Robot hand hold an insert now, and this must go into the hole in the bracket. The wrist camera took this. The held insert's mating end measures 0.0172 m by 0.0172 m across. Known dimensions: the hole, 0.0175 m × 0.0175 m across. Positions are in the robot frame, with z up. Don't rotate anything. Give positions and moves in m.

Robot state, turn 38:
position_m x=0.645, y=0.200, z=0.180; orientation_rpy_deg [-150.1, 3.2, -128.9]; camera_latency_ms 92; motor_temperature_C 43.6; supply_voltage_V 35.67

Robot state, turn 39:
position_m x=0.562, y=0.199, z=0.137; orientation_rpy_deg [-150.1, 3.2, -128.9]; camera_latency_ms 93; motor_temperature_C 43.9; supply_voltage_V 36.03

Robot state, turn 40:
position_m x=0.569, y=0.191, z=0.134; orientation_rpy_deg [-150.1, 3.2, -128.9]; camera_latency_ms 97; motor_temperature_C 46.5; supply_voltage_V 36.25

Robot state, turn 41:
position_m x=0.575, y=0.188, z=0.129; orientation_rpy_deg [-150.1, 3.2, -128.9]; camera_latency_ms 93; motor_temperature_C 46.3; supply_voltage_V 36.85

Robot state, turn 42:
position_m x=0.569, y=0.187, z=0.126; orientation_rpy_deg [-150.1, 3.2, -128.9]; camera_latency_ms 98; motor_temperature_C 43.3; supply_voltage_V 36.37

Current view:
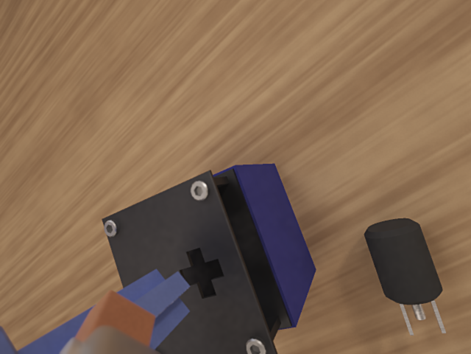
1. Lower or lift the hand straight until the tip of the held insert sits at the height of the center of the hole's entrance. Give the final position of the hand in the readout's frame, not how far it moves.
x=0.569, y=0.187, z=0.114

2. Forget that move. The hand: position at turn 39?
x=0.562, y=0.199, z=0.137

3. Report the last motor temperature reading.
43.3 C
